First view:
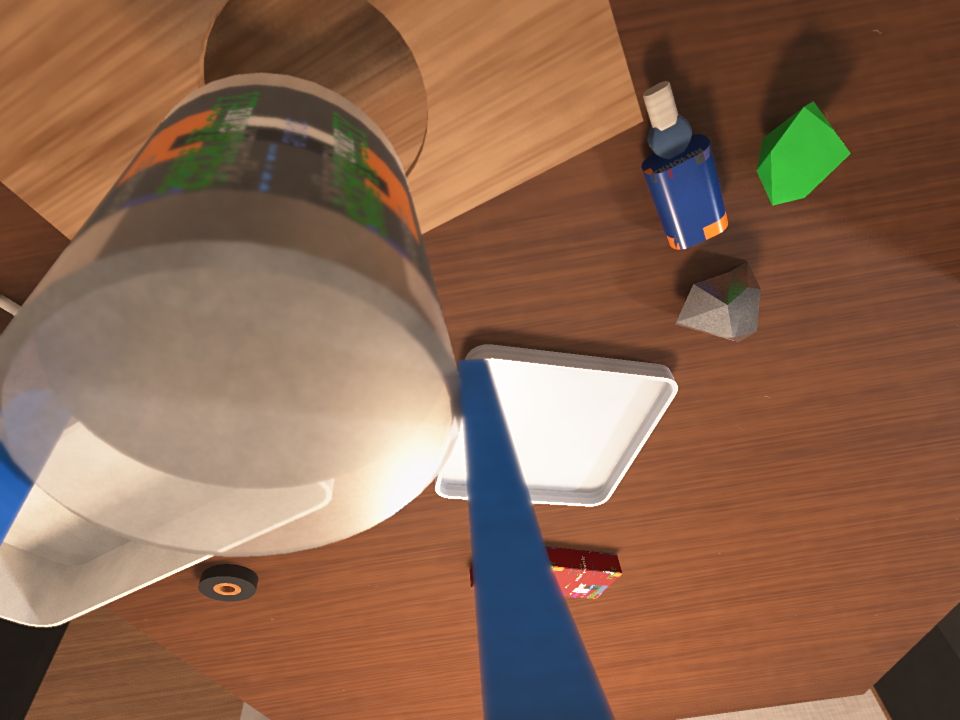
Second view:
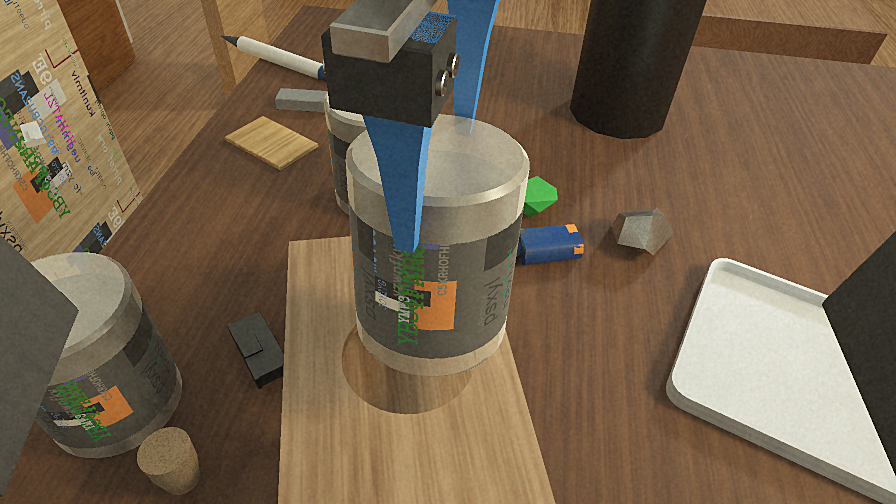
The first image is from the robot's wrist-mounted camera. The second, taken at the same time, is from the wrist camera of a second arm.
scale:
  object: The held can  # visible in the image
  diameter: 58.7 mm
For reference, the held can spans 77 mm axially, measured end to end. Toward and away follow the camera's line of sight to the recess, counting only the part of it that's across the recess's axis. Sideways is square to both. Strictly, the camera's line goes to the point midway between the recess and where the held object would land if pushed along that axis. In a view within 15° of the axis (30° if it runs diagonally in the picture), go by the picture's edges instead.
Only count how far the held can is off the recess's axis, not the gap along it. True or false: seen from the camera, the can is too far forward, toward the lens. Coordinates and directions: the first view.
False
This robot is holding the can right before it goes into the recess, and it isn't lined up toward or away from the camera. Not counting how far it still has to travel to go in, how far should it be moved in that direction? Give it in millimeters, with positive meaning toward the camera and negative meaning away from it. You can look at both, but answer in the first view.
+12.1 mm
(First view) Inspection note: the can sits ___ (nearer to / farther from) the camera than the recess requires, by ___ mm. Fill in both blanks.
Farther from, 12.1 mm
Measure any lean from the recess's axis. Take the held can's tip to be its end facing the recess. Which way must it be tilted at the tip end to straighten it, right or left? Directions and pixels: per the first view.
right
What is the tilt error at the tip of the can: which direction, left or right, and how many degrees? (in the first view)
Left, 5°
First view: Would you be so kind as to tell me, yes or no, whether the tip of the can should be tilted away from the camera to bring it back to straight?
No
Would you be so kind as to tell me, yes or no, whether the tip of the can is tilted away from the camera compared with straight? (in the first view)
Yes
